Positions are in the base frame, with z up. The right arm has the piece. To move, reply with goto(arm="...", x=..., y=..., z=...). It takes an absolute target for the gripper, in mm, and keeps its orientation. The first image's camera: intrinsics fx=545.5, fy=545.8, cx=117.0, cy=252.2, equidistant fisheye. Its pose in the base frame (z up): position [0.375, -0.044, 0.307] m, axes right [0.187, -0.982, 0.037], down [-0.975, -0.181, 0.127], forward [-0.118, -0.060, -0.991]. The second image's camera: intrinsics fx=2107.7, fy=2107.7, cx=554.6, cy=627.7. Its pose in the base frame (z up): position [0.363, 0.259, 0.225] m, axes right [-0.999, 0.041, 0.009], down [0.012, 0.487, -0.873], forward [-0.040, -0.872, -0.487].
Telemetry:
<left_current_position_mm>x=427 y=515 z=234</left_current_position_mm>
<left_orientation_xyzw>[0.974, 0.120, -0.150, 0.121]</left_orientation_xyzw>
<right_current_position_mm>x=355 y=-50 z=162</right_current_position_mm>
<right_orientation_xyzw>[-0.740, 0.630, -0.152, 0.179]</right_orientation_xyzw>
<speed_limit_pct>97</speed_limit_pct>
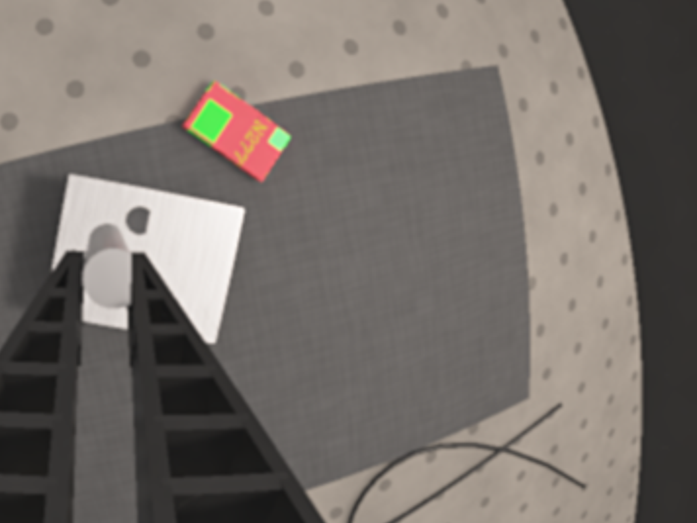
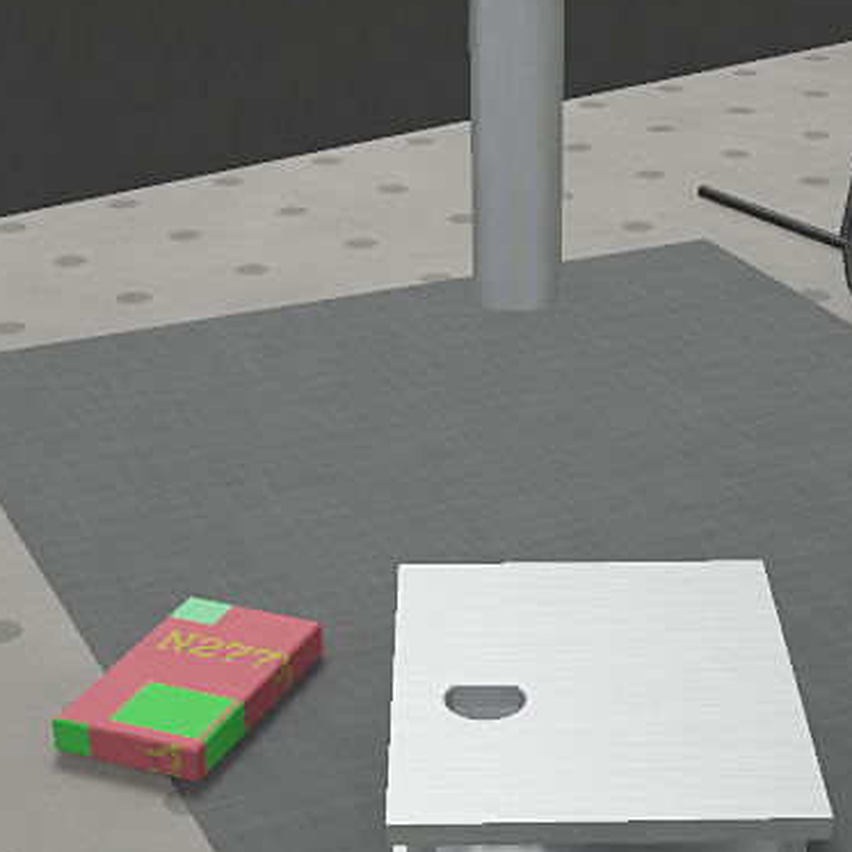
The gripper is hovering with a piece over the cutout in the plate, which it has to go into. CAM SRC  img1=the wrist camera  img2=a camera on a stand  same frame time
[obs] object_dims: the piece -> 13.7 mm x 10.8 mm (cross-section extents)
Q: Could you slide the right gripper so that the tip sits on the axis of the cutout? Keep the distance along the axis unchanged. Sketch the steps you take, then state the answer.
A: Now at x=355 y=-50 z=162
Move by x=5 y=-18 z=0
x: 355 + 5 = 360
y: -50 - 18 = -68
z: 162 + 0 = 162
Answer: goto(arm="right", x=360, y=-68, z=162)
